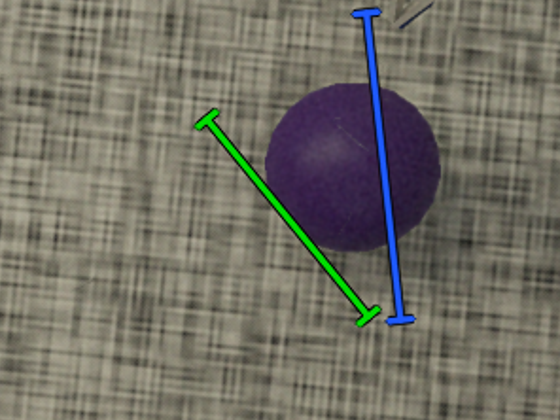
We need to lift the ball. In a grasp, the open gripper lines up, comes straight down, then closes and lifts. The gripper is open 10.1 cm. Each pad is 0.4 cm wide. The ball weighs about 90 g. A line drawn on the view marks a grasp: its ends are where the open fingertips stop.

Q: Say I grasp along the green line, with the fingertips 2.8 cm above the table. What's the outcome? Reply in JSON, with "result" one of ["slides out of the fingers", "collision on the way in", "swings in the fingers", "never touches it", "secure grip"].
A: {"result": "slides out of the fingers"}
